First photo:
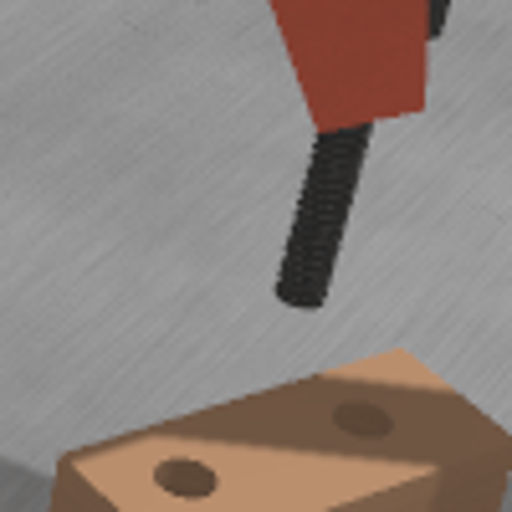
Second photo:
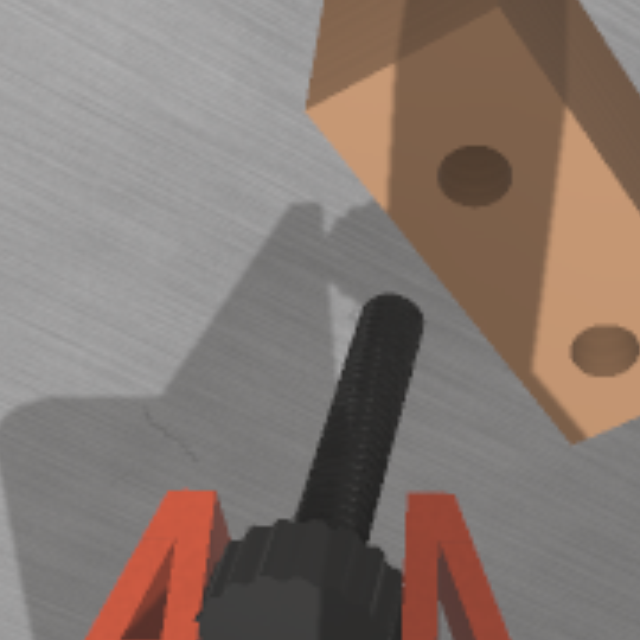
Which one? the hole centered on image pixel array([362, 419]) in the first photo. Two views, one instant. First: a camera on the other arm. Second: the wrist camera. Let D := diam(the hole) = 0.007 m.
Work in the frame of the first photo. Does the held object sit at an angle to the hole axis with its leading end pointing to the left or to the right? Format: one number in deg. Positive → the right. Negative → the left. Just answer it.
-2

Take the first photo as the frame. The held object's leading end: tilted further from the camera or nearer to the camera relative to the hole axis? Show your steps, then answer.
If it were straight, the held object would be seen about 59° from end-on
It's seen about 67° from end-on
Its tail end leans 67 - 59 = 8° further from the camera, so its leading end points nearer to the camera
Answer: nearer

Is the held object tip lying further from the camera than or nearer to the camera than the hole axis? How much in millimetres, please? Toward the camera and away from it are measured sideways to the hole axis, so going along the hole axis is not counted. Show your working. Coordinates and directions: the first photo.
The first photo: leading end at (298, 298), hole at (362, 419)
The second photo: leading end at (392, 318), hole at (475, 176)
Let g be the gap along the axis, d the offset away from the first photo's camera, and s the offset to the right in the first photo
s ≈ -10.0 mm
In the first photo it looks 11.4 mm out along the axis: 0.83 g + 0.55 d + 0.01 s = 11.4
In the second photo it looks -7.4 mm across the axis (right is positive): -0.96 d + 0.27 s = -7.4
Solving: g = 10.6 mm, d = 4.9 mm
Answer: further, 4.9 mm
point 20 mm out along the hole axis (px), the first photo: (399, 268)
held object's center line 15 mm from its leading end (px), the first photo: (332, 176)
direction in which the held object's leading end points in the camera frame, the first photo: [-0.28, 0.89, 0.37]
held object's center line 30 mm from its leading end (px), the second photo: (323, 556)
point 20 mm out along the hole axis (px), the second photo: (474, 316)
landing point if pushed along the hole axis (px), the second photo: (397, 247)
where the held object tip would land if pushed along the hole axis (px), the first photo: (281, 376)

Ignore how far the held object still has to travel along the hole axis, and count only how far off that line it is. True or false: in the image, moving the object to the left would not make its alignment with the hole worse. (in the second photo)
False

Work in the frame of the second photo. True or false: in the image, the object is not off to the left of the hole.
False
